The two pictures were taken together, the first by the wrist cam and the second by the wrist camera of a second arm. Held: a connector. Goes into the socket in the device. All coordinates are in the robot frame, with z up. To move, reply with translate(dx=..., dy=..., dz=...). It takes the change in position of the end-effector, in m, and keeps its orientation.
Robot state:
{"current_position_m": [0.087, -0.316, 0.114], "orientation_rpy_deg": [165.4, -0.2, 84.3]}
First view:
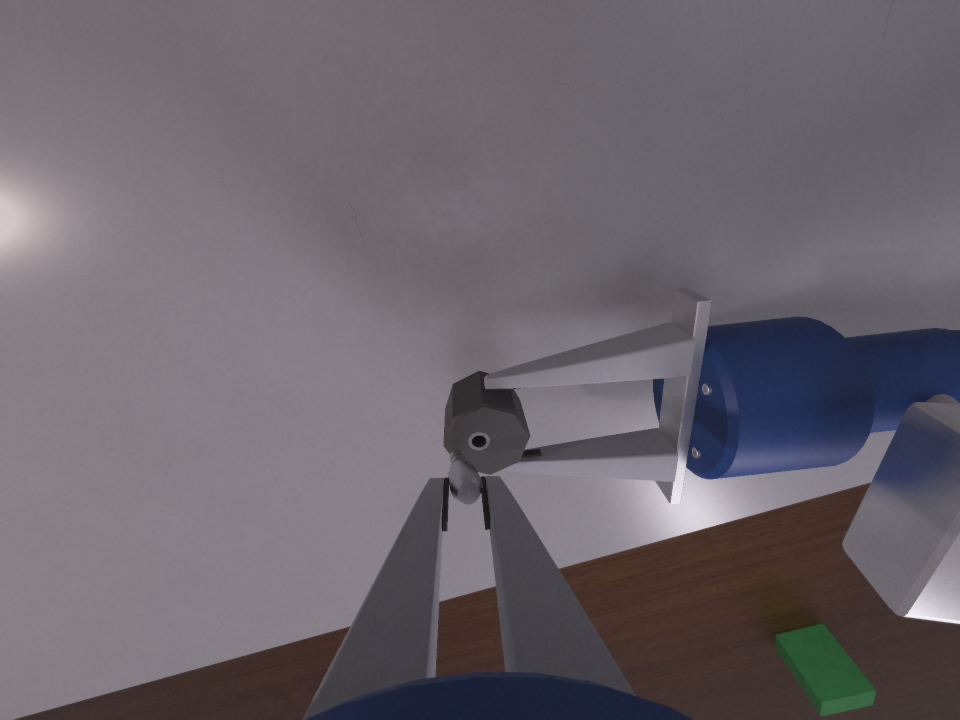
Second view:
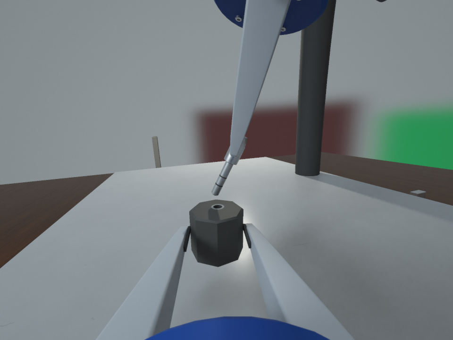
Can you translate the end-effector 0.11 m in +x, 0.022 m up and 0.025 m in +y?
translate(dx=0.110, dy=0.025, dz=0.022)
